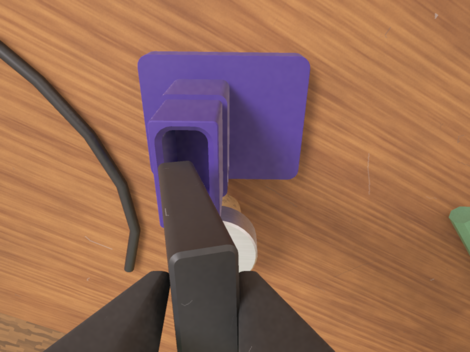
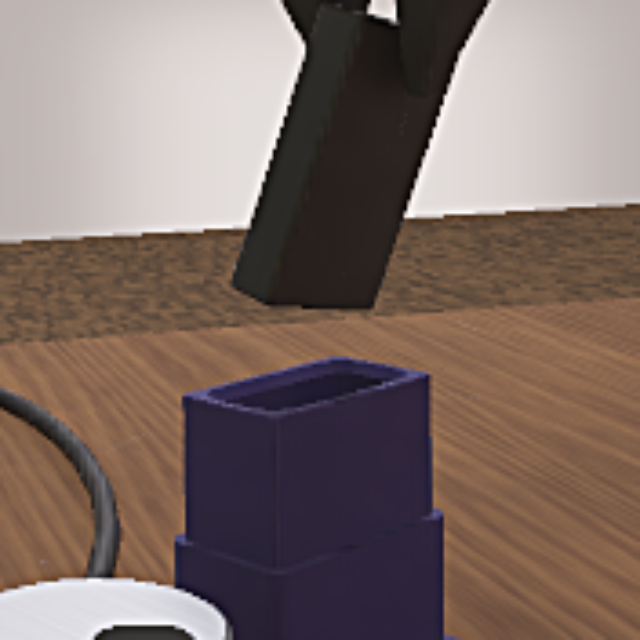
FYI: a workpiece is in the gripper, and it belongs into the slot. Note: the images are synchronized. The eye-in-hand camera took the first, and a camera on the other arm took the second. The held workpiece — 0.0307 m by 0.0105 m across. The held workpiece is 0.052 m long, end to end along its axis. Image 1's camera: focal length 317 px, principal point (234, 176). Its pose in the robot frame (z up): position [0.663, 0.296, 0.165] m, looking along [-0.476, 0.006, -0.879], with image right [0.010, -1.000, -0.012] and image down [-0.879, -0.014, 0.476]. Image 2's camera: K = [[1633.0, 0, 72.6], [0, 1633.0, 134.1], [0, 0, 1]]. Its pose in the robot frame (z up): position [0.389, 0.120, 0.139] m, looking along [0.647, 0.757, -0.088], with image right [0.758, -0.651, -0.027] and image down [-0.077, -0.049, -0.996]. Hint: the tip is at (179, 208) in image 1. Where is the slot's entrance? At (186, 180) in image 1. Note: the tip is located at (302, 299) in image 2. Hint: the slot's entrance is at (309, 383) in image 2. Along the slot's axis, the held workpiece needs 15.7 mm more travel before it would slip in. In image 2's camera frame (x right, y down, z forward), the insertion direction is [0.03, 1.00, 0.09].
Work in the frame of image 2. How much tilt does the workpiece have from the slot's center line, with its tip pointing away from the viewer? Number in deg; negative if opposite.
+2
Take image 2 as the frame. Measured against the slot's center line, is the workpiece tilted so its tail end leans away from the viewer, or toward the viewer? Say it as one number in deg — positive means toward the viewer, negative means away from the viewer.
+2
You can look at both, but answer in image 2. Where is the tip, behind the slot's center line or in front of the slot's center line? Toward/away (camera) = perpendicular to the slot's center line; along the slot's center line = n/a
in front
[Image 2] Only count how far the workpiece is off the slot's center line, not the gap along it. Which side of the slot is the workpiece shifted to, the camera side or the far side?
The camera side, 1.1 mm.
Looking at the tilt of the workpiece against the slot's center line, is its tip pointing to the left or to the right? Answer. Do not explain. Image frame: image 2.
left
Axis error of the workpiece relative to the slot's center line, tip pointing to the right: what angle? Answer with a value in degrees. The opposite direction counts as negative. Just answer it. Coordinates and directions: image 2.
-19
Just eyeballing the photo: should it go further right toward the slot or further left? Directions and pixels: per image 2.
It should go further right.
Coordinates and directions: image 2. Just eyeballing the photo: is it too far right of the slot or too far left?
It's too far left.
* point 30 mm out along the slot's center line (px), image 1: (170, 234)
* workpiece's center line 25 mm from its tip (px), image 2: (346, 167)
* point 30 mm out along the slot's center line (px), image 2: (306, 219)
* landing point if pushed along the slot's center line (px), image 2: (303, 385)
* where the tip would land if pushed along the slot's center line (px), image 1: (186, 183)
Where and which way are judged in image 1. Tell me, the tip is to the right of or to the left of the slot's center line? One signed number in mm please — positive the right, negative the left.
+0.4
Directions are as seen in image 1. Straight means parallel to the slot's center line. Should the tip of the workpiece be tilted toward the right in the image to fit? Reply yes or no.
yes
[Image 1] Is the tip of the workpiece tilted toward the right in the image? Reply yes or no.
no
